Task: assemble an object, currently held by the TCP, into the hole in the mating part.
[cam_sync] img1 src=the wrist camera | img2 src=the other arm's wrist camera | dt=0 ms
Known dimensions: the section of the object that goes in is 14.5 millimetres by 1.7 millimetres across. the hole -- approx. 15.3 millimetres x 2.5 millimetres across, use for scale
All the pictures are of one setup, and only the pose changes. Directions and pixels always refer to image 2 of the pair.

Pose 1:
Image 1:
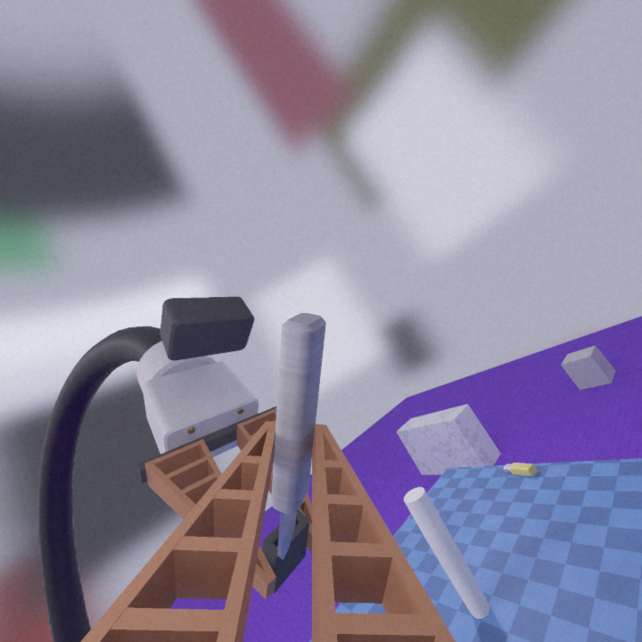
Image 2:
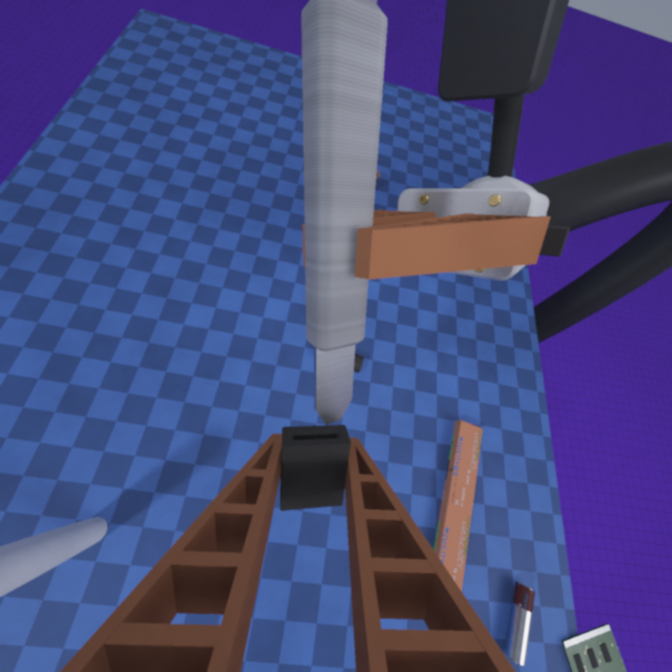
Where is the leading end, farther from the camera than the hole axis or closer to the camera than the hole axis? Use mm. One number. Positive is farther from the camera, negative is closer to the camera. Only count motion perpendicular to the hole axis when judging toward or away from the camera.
8
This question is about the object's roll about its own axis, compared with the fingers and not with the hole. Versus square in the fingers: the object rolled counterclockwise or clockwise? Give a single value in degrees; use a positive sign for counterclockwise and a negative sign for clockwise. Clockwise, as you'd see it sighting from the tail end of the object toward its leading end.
-21
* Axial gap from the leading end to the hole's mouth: 0 mm

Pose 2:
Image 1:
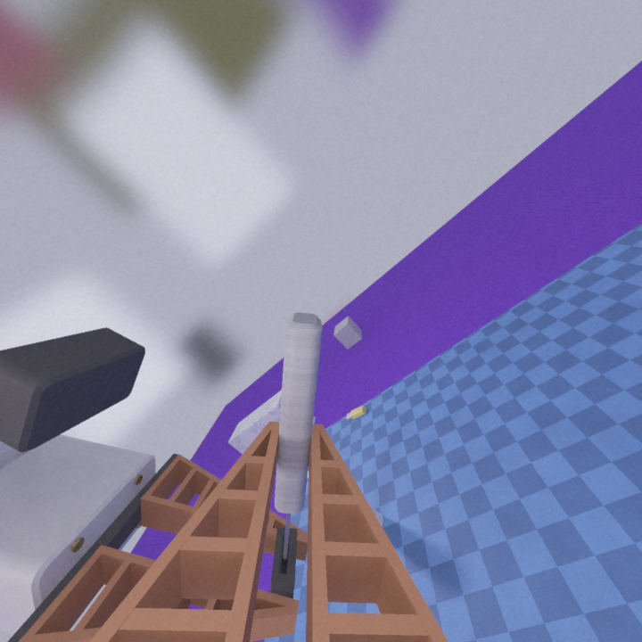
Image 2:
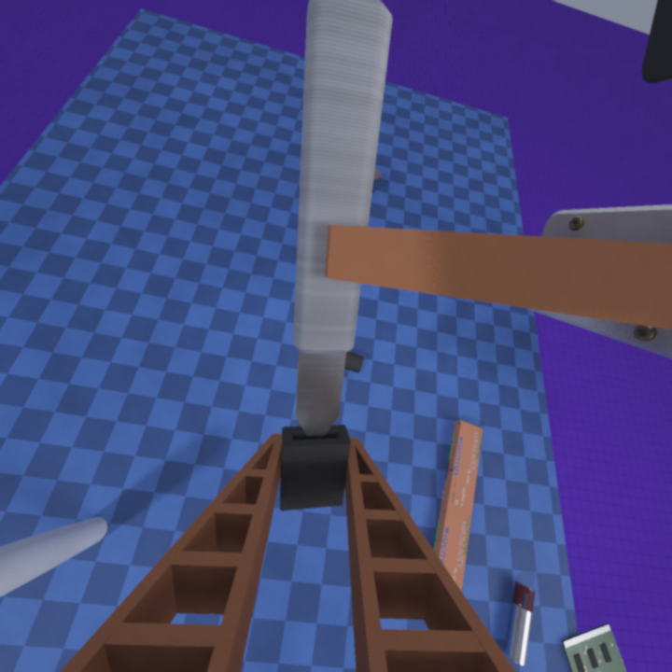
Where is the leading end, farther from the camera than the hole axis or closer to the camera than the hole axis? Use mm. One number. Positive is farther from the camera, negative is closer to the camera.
0
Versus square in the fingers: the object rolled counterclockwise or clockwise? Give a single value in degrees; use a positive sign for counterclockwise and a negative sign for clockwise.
0
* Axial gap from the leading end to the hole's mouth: 0 mm

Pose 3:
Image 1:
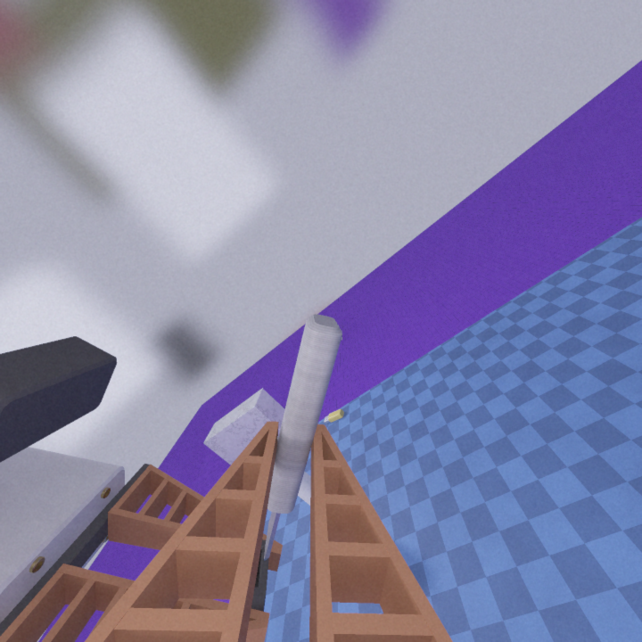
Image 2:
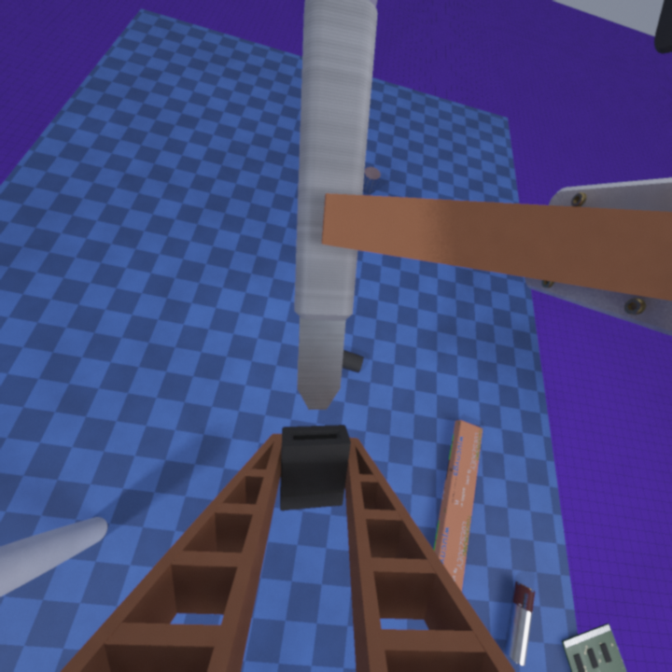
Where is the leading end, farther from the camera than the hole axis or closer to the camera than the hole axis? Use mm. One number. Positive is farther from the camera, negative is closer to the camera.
3
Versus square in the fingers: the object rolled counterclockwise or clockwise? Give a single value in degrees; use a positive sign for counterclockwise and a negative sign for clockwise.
3
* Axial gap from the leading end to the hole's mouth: 8 mm

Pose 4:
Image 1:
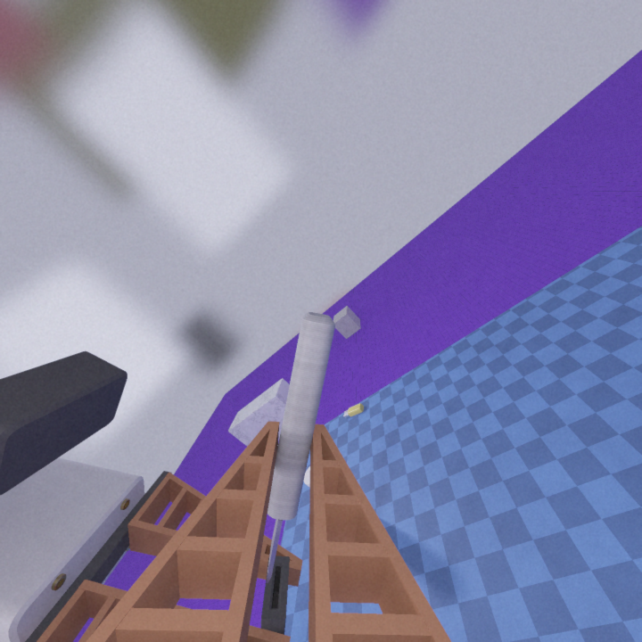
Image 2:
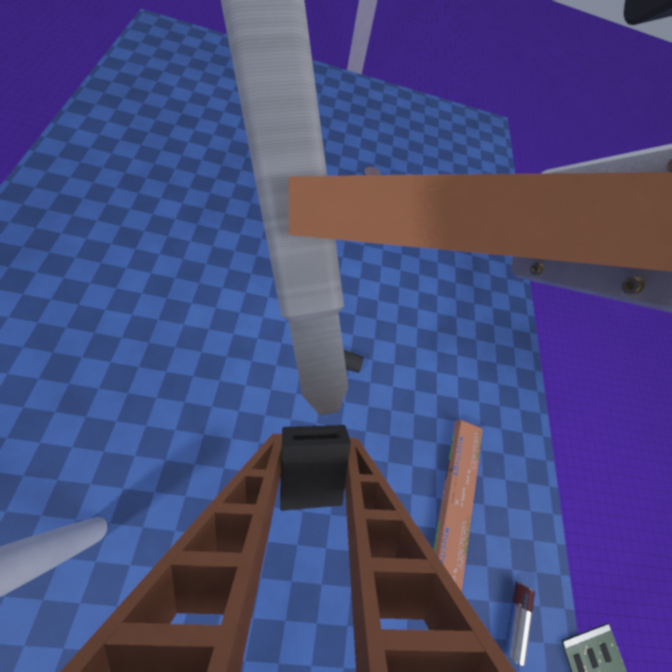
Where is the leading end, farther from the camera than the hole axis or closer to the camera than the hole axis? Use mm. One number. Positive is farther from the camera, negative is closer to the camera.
-3
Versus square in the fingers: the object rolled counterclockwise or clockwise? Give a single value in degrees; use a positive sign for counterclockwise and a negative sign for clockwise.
1
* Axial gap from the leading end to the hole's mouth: 11 mm

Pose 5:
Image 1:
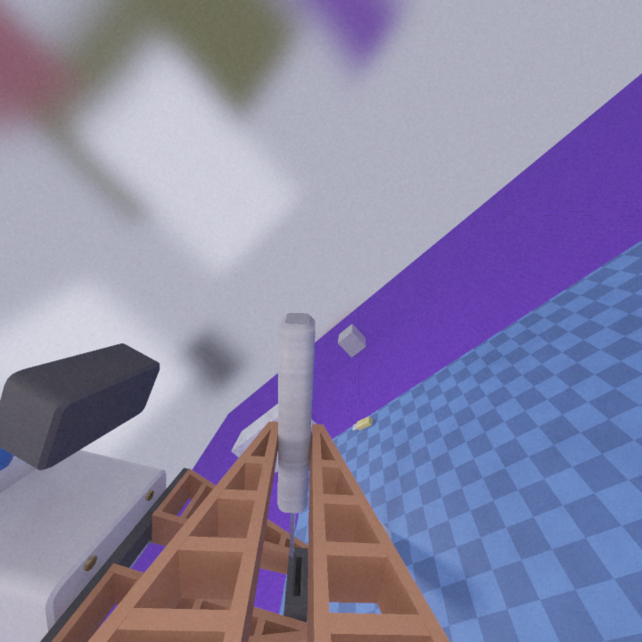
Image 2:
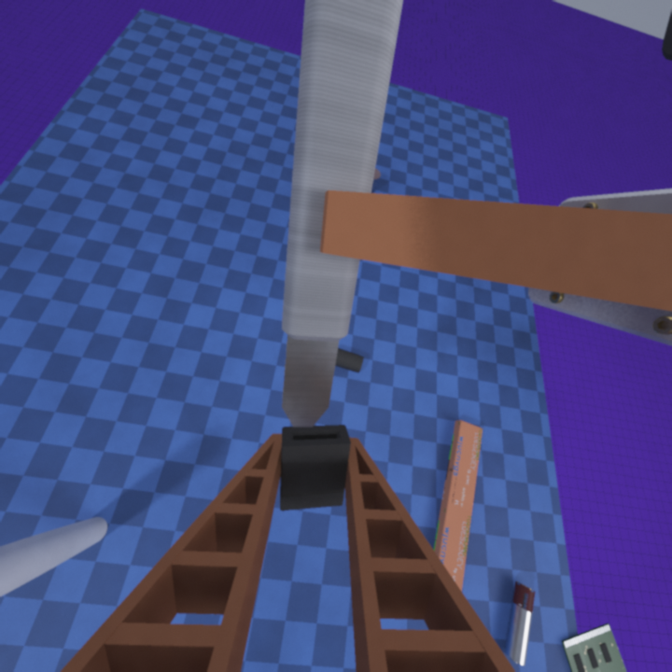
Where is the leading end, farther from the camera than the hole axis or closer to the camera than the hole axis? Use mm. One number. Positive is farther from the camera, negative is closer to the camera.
-4
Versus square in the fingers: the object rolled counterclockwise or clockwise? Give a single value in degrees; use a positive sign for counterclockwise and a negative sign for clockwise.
0
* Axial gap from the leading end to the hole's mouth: 7 mm

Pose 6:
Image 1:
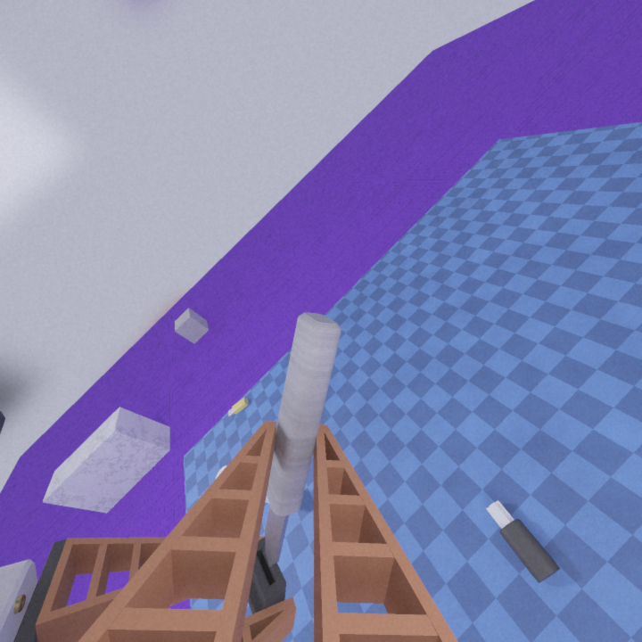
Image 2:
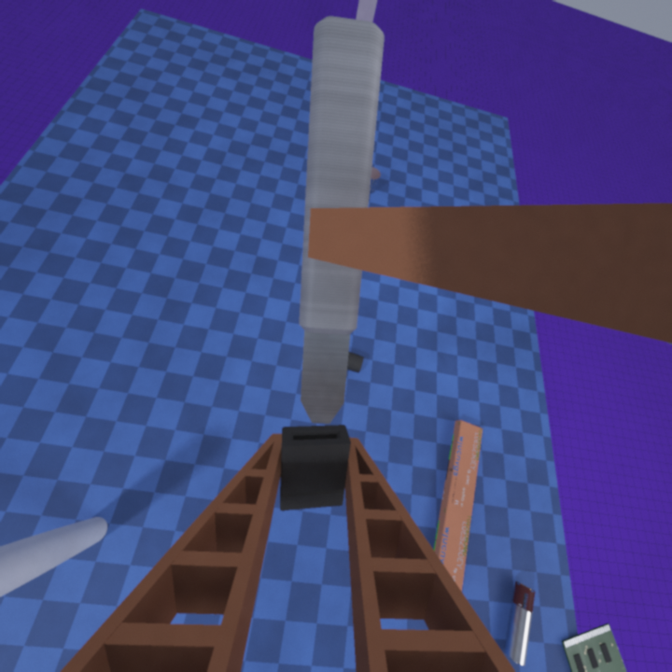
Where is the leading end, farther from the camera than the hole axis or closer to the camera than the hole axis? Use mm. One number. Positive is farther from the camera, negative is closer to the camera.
1
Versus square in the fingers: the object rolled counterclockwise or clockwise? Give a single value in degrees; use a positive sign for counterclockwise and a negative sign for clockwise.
25
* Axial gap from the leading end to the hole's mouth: 4 mm
